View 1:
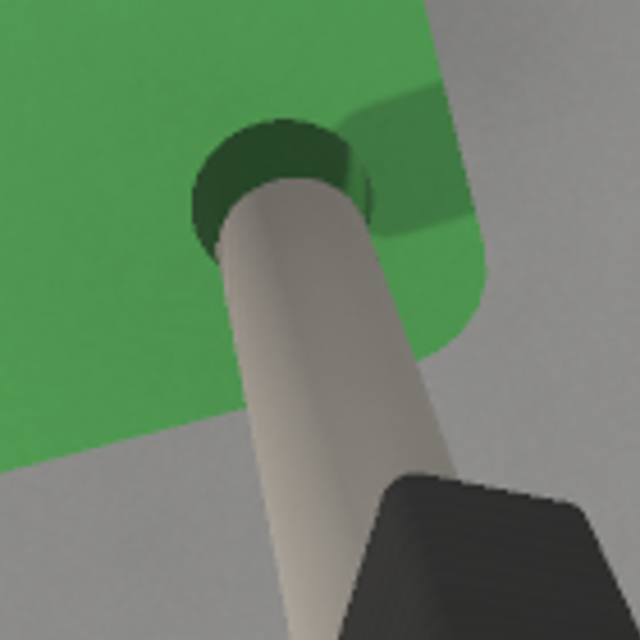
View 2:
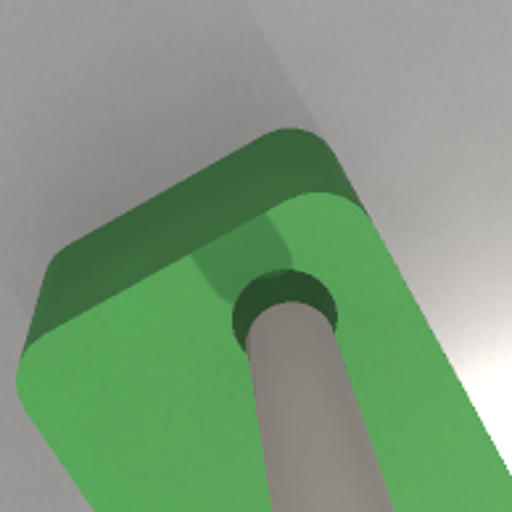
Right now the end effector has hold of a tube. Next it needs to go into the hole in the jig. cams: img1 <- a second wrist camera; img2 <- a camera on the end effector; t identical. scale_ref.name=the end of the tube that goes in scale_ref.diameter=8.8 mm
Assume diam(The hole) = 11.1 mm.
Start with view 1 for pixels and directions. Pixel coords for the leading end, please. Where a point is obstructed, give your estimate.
(291, 241)
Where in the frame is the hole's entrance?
(281, 204)
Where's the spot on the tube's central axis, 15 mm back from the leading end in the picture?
(324, 358)
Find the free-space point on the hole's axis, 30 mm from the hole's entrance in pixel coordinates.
(350, 451)
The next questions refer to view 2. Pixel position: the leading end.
(289, 339)
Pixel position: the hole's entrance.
(284, 319)
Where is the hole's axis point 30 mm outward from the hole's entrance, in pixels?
(318, 456)
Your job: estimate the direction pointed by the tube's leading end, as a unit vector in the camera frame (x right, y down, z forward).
[-0.02, -0.32, 0.95]
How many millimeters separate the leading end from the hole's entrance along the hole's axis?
5 mm
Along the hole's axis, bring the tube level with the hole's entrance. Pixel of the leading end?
(284, 319)
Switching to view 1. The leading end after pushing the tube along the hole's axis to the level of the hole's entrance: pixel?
(281, 204)
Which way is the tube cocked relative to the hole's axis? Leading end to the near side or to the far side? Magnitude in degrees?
0 deg
